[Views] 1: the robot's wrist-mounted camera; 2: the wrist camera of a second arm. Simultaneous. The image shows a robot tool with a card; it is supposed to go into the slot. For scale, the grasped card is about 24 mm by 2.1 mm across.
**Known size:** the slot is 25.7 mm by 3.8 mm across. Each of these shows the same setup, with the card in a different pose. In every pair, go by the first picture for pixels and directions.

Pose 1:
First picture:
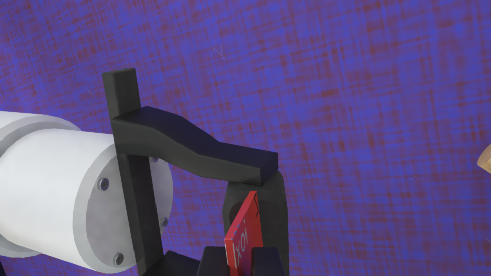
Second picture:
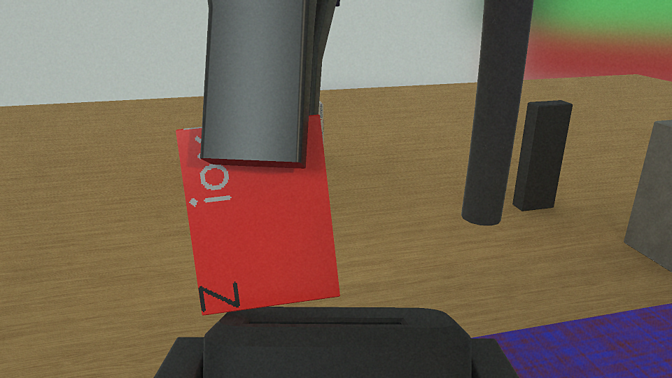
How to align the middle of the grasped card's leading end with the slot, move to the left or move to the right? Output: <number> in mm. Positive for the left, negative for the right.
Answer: +3.5

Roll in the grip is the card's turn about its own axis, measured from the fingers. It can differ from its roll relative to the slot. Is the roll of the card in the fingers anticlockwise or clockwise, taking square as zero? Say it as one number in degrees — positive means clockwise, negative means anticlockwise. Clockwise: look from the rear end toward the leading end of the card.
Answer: -9

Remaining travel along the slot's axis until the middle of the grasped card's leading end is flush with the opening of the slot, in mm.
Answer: 1.8 mm

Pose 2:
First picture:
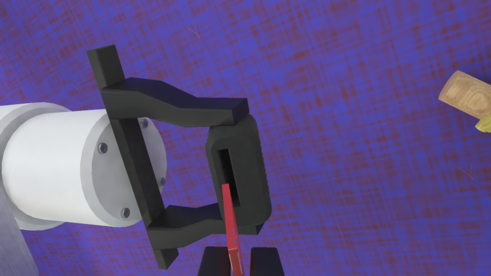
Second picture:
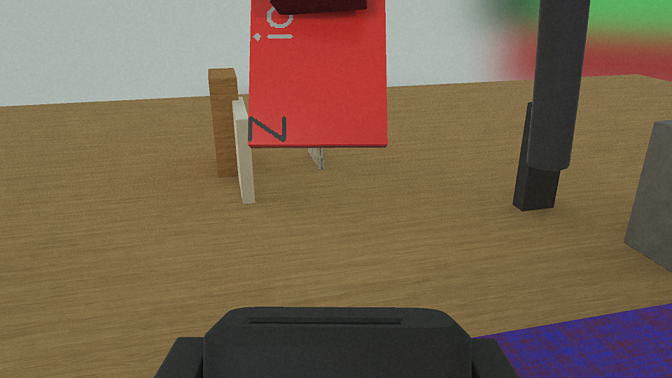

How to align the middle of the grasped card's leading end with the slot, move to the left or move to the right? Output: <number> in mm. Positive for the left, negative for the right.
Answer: +1.3

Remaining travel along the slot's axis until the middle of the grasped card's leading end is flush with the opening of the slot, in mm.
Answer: 29.4 mm
